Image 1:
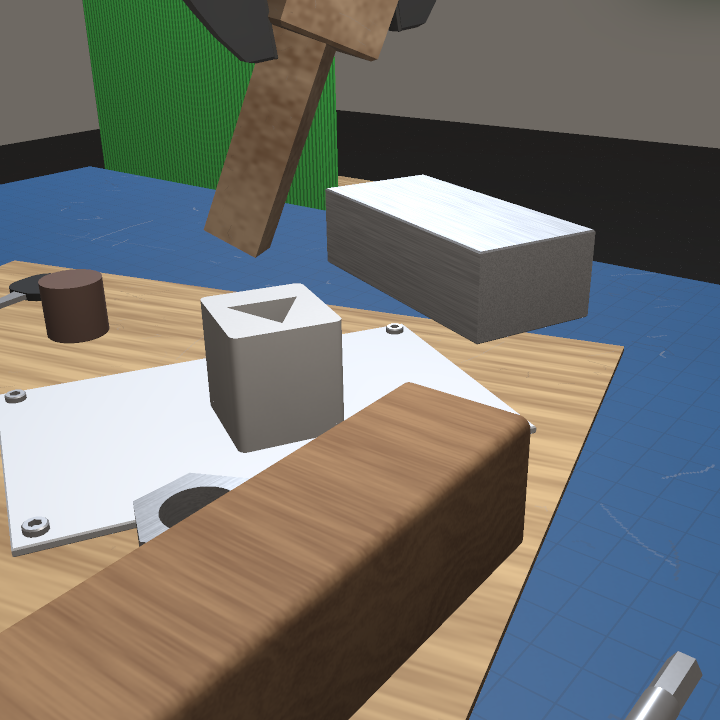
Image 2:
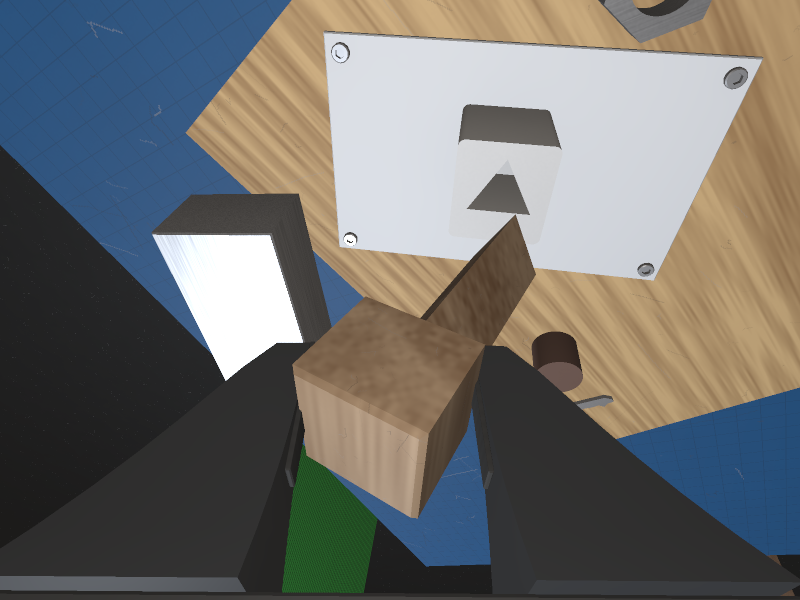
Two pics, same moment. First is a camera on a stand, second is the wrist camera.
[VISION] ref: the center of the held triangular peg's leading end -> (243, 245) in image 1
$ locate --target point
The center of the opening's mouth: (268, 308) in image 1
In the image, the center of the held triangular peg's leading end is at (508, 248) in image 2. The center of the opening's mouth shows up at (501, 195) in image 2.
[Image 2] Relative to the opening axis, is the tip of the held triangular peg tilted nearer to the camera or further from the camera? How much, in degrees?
Further, 7 degrees

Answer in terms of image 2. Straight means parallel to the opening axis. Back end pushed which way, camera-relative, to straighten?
Away from the camera.

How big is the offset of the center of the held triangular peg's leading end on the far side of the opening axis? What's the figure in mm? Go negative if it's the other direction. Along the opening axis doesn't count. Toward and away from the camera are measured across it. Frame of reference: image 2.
9

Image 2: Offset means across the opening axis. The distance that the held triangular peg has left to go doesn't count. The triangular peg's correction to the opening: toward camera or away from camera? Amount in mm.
Toward camera, 9 mm.

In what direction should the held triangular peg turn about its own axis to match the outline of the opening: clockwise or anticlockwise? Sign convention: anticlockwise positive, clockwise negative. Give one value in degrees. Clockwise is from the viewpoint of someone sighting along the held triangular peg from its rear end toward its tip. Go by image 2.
0
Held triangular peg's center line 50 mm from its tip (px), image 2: (427, 353)
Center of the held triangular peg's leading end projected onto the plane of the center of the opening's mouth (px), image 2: (506, 221)
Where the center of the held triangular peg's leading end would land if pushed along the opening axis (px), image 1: (247, 300)

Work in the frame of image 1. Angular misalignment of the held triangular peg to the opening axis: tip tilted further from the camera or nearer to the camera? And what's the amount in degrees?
Nearer, 4 degrees

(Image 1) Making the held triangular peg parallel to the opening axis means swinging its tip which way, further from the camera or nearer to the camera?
Further
